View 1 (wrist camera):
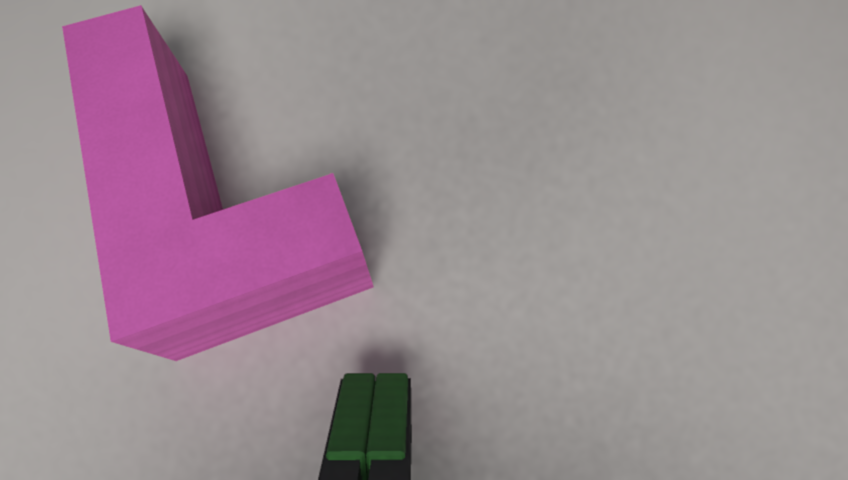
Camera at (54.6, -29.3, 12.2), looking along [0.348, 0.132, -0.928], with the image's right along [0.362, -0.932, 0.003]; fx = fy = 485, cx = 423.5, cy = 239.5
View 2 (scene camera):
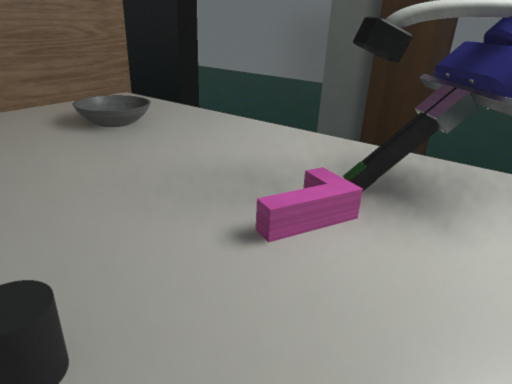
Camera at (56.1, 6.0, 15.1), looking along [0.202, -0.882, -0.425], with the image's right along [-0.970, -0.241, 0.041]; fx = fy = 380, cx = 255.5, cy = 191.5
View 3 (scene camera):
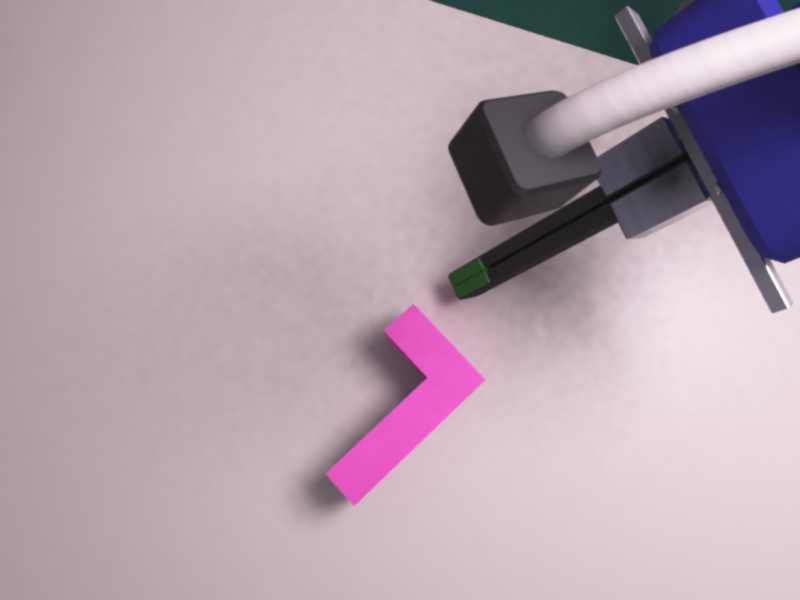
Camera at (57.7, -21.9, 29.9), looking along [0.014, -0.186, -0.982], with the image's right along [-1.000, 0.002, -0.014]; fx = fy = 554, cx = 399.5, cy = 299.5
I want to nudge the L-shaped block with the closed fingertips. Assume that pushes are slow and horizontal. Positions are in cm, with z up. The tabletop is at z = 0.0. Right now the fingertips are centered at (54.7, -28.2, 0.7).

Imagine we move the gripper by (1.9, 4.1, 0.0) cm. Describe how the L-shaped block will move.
It slides along with almost no turn.

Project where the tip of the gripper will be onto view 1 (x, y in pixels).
(255, 270)

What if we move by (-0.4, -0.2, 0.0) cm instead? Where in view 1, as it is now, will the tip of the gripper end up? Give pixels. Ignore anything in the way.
(378, 425)

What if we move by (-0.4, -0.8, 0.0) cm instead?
(405, 439)

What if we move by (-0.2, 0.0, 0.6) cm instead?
(370, 417)

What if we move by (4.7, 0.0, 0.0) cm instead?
(449, 227)

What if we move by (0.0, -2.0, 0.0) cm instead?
(462, 442)
